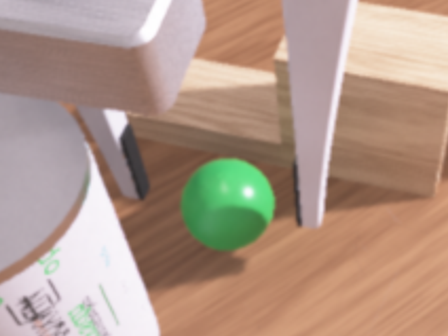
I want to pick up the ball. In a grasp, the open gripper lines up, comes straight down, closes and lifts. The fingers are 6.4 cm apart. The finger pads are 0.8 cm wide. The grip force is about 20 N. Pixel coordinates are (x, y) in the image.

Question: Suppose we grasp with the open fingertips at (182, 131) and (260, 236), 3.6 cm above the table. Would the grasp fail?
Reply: Yes.
